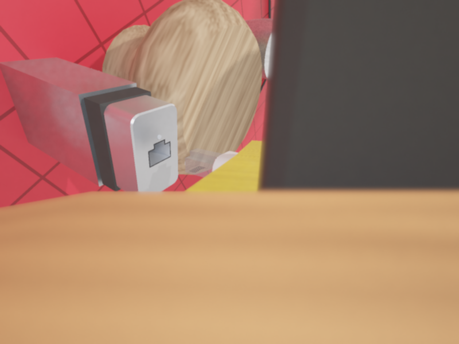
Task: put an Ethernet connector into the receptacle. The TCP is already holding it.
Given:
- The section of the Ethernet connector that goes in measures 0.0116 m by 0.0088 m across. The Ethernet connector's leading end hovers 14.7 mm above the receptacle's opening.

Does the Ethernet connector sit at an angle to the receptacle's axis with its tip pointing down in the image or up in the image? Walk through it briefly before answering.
Tip at [193, 161]
10 mm back along its center line: [212, 165]
If it were straight, that would be at [211, 169]
The difference has a component of 3.4 px up in the image
At about 2.35 px/mm, that's 3.4 / 2.35 = 1.4 mm
Its rear end leans asin(1.4 / 10) = 8° that way, so its tip points down in the image
=> down
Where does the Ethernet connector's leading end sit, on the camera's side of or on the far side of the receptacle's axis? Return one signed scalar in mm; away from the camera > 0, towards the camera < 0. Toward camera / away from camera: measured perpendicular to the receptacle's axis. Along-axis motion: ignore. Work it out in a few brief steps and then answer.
Tip at [193, 161], receptacle at [160, 154]
Gap along the axis ≈ 14.7 mm
Pushed straight in, it lands at [168, 150]
Its miss has a component of 5.9 px away from the camera
Scale that way ≈ 1.42 px/mm
Offset = 5.9 / 1.42 = 4.2 mm
=> 4.2
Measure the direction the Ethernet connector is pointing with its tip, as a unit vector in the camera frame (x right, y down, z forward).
[-0.87, -0.22, 0.44]
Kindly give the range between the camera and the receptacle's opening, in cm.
11.9 cm
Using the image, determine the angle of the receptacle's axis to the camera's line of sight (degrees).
50
